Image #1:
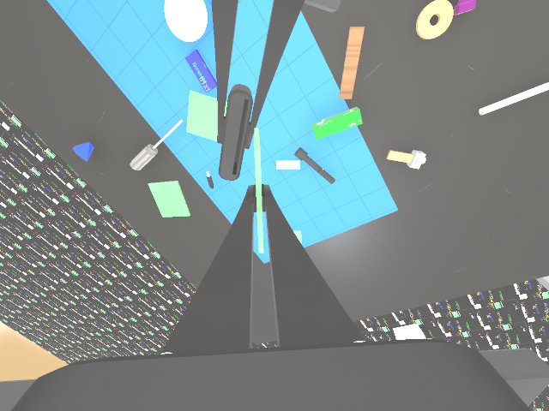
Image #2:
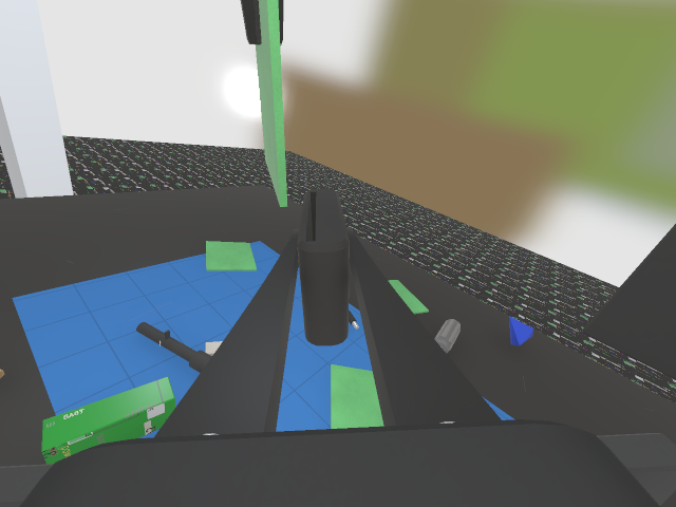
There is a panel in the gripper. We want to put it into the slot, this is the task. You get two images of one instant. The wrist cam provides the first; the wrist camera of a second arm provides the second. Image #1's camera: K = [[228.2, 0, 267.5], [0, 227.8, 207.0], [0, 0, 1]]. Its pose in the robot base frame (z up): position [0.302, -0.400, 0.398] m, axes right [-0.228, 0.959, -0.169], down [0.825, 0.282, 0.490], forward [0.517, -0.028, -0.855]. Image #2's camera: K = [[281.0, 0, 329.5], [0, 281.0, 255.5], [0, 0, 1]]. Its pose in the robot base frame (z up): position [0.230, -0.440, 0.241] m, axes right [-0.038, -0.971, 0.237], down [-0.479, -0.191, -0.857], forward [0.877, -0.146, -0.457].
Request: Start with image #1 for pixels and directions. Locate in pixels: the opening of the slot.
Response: (240, 140)

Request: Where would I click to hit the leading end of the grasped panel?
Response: (257, 167)

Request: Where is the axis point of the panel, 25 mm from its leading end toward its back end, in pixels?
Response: (258, 175)

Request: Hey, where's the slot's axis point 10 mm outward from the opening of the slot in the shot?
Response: (239, 143)

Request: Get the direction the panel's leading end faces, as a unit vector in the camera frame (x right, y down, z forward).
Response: [-0.05, -0.44, 0.90]

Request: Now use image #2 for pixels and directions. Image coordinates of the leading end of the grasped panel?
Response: (274, 179)

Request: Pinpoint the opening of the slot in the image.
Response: (312, 211)

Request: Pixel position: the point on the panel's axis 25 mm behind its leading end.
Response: (270, 129)

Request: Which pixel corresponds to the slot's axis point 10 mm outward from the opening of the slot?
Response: (311, 191)

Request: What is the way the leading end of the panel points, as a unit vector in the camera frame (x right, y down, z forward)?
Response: [-0.04, 0.82, 0.57]

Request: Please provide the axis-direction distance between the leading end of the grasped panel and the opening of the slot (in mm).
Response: 12

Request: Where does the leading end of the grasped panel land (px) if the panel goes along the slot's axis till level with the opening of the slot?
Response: (277, 201)

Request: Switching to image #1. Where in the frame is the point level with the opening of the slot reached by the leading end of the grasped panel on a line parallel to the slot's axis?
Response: (257, 162)

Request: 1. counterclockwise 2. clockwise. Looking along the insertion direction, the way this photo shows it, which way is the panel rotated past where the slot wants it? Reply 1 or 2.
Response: 1

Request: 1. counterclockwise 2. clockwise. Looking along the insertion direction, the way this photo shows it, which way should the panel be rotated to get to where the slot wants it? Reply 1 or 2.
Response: 2

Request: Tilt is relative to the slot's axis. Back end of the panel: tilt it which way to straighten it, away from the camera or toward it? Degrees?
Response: Away from the camera, 7°

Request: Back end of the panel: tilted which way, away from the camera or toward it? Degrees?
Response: Toward the camera, 7°

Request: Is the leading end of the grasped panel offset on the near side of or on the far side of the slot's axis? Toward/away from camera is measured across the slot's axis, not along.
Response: far side

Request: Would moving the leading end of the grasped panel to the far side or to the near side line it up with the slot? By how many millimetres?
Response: 22 mm to the near side

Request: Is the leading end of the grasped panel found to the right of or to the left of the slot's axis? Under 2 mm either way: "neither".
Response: right

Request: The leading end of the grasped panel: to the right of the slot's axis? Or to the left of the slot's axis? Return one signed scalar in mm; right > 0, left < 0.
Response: 15

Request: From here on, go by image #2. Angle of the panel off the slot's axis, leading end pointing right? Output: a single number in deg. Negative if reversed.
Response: -3

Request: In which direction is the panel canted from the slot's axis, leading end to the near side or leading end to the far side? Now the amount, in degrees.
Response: 7° to the far side

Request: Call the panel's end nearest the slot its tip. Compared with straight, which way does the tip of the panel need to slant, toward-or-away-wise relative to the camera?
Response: Toward the camera
